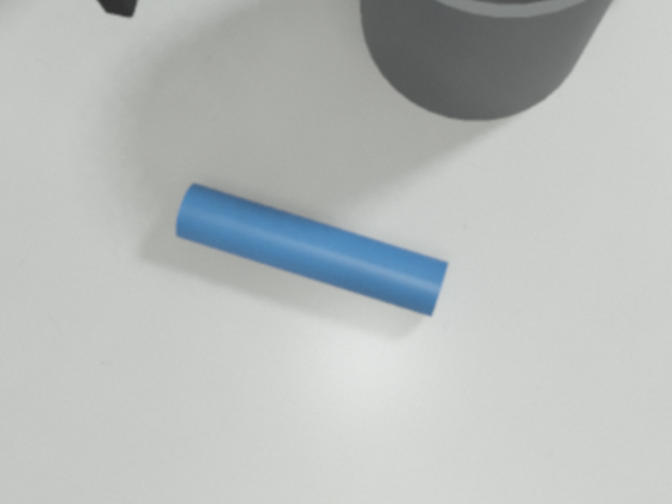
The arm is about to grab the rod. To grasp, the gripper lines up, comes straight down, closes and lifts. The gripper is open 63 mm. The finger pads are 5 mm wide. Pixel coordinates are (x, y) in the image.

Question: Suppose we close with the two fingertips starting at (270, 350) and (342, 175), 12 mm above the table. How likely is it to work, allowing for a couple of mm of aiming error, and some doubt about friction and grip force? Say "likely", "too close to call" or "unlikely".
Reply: too close to call
